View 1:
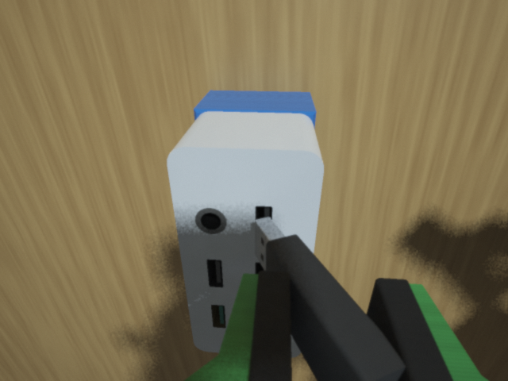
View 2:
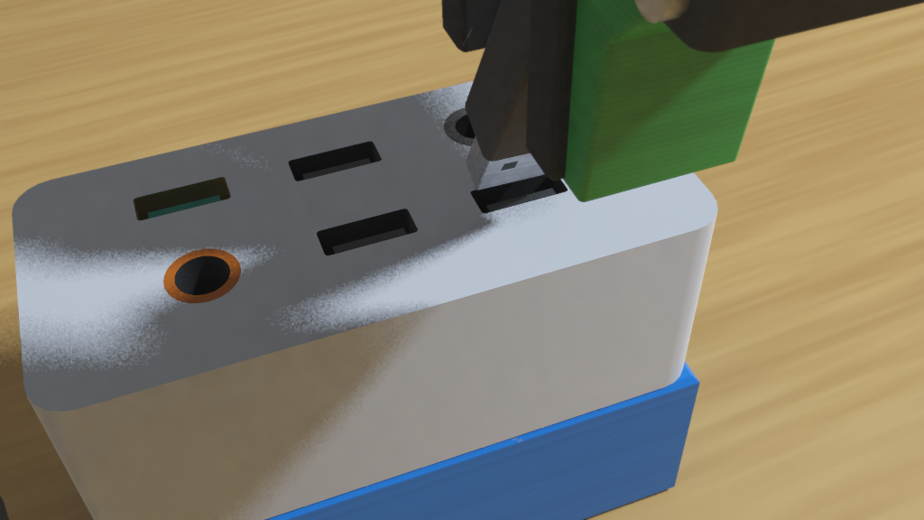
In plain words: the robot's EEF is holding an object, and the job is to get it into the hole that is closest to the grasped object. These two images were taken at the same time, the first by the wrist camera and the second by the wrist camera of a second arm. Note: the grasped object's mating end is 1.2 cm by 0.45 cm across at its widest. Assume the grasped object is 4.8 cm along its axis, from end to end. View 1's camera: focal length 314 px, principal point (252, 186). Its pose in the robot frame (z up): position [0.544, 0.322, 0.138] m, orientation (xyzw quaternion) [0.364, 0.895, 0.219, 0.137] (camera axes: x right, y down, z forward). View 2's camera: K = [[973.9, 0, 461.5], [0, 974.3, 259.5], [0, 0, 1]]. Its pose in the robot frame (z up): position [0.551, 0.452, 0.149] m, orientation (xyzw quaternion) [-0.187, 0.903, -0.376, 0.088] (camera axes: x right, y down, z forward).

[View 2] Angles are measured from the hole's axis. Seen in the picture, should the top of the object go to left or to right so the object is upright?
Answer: left

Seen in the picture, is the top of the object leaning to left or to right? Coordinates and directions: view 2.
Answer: right

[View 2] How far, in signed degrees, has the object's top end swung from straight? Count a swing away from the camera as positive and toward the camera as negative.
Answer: -23°

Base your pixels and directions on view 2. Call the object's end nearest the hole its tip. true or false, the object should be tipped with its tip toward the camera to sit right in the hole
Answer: true

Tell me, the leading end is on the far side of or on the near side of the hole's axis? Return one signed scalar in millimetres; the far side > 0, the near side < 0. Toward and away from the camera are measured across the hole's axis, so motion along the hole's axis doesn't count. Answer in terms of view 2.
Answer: -0.2

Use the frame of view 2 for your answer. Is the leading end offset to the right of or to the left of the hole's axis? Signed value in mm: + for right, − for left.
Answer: -0.9

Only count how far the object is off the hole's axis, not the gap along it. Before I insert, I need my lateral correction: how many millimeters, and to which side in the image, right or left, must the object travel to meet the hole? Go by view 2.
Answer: 0.9 mm, right

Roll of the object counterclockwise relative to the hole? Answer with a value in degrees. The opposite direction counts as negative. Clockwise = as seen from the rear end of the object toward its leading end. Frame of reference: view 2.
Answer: 0
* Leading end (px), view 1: (261, 235)
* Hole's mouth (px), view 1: (263, 223)
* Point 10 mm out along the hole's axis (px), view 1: (261, 246)
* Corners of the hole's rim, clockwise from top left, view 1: (255, 205), (272, 206), (271, 241), (255, 240)
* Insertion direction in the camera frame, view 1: [0.08, -0.49, 0.87]
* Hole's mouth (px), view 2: (519, 191)
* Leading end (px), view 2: (512, 166)
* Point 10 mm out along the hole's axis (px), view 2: (520, 131)
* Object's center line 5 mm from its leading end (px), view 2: (521, 148)
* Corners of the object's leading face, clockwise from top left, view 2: (464, 161), (548, 142), (559, 171), (475, 191)
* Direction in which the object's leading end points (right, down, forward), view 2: [-0.18, 0.37, 0.91]
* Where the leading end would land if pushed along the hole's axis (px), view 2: (512, 191)
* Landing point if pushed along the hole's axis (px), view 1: (262, 226)

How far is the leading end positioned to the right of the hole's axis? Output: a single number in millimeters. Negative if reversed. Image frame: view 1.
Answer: -0.2

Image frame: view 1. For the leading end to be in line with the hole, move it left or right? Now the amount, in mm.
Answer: Right, 0.2 mm
